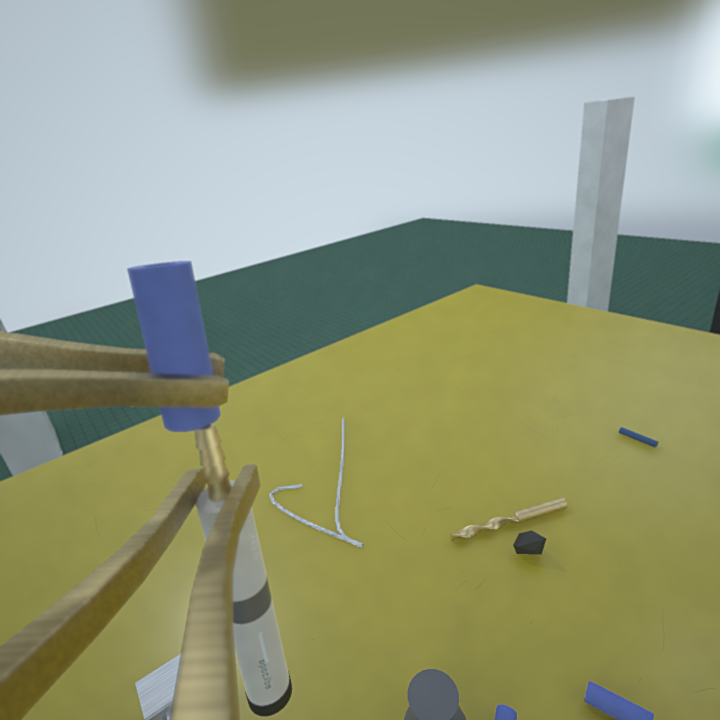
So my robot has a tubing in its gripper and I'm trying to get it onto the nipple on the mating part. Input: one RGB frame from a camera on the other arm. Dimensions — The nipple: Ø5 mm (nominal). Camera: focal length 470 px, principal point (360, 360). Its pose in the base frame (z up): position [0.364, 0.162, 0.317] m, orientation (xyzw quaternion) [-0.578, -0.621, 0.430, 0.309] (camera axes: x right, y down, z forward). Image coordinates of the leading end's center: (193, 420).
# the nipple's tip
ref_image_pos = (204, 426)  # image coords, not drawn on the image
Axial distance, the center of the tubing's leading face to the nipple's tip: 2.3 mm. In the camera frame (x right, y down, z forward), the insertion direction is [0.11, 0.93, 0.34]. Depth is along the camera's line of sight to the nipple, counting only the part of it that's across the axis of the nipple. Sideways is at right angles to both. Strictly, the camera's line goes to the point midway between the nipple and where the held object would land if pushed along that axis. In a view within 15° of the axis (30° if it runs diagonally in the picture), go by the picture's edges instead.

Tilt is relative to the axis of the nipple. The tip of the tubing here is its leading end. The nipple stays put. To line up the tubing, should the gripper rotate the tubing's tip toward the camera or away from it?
Rotate the tip 1.9° away from the camera.
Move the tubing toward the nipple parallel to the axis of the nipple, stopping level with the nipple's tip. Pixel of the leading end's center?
(195, 431)
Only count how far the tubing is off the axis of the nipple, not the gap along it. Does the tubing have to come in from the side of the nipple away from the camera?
No
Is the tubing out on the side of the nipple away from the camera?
No
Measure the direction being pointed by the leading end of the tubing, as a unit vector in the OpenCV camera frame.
[0.09, 0.95, 0.30]
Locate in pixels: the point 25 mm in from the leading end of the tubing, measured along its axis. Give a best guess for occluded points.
(165, 289)
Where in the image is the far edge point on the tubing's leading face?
(191, 411)
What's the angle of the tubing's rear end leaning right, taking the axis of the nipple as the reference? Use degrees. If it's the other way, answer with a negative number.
1.9
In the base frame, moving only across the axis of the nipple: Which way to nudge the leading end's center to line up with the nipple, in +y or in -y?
+y
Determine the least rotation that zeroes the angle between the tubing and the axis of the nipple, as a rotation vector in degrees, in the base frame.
[1, 3, 0]
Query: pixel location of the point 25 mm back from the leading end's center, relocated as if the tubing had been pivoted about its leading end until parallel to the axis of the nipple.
(160, 290)
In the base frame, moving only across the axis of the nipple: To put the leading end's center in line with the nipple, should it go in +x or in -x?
-x
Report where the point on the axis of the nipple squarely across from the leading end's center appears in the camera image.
(202, 415)
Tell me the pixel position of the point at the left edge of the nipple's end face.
(194, 429)
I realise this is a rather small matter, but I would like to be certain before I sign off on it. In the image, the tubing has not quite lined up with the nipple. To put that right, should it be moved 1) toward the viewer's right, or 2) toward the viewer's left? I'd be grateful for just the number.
1
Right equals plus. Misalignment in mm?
-1.8 mm
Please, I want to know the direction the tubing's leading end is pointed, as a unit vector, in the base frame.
[0.15, 0.00, -0.99]
